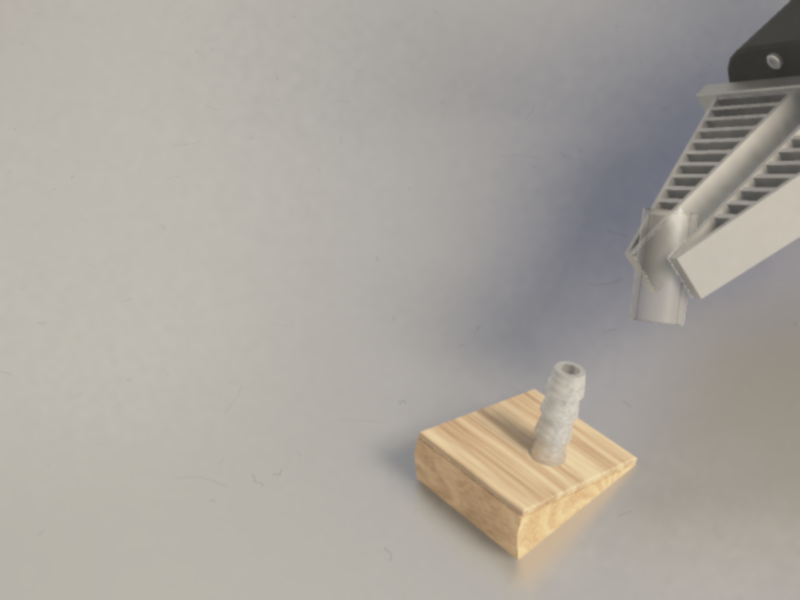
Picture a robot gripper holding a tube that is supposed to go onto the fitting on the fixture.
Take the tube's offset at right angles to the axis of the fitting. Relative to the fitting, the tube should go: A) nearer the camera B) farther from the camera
A
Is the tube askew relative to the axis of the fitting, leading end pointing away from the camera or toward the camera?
toward
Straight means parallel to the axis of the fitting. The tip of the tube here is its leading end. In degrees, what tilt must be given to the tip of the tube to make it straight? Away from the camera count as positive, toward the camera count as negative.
+23.6°
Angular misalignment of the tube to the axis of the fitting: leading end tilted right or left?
right
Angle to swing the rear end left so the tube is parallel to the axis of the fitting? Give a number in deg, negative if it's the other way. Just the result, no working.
-8.6
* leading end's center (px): [656, 321]
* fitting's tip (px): [570, 369]
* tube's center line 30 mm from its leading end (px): [670, 211]
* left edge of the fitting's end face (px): [555, 365]
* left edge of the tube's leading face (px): [629, 318]
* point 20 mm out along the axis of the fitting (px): [588, 304]
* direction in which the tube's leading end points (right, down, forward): [-0.12, 0.99, 0.05]
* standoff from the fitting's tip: 13 mm
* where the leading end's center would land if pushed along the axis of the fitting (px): [643, 362]
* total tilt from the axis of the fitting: 25.0°
